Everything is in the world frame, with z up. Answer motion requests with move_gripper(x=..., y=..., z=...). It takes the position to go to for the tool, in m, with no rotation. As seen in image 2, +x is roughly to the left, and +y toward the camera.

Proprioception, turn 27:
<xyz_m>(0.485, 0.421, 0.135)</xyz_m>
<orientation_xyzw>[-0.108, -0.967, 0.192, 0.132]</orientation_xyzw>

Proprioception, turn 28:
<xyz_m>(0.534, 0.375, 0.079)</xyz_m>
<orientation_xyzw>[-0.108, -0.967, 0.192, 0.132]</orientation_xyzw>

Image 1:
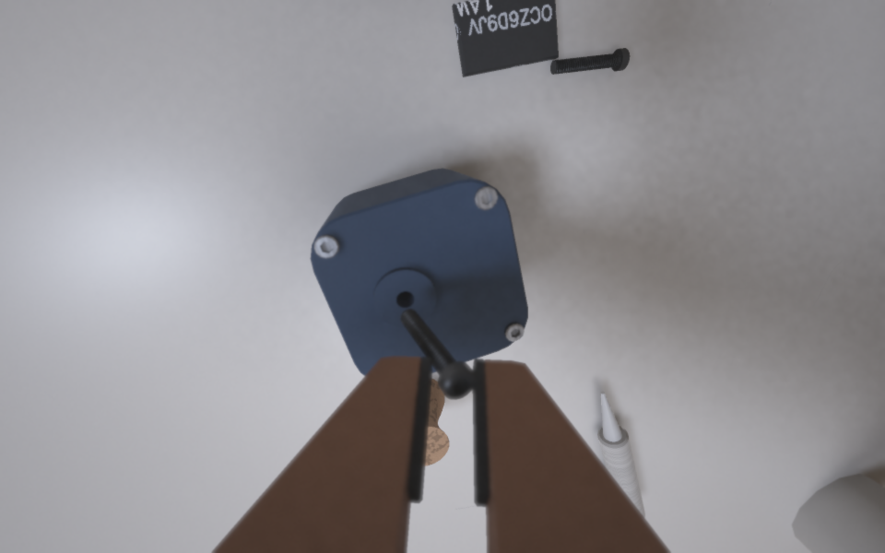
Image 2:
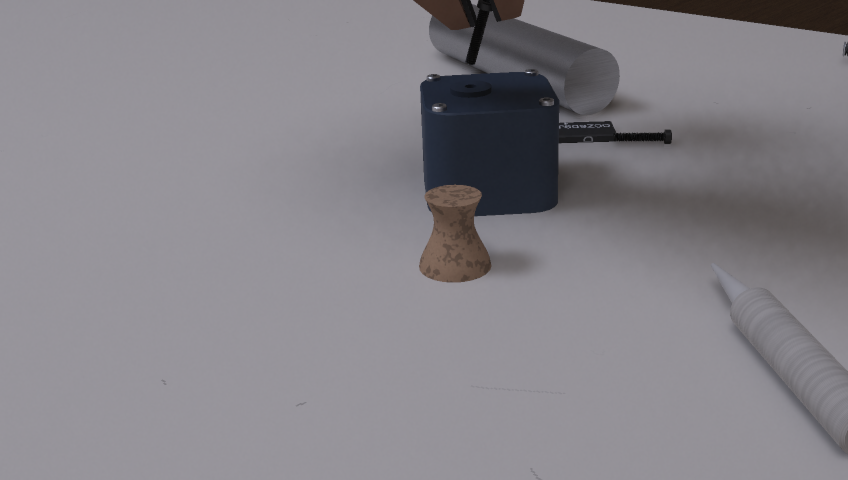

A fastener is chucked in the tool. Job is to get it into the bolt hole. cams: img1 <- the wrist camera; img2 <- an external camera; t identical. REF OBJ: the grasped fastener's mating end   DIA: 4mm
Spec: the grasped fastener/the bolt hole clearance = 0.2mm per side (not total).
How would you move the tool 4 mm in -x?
move_gripper(x=0.530, y=0.375, z=0.079)

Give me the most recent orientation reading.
[-0.108, -0.967, 0.192, 0.132]

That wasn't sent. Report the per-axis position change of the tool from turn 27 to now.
(0.049, -0.046, -0.056)
